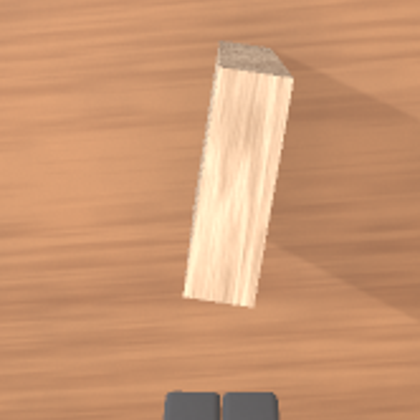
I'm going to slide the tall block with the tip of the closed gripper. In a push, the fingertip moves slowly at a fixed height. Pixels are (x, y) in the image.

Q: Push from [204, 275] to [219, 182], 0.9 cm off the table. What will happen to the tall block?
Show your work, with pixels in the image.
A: In the image, it goes mostly up.
The center of mass is at [233, 153]. Projected to the push's height, it's at [232, 131].
The push's line passes through the center of mass.
Pushing up, through the center of mass, slides it with almost no turn.
Answer: It slides along with almost no turn.
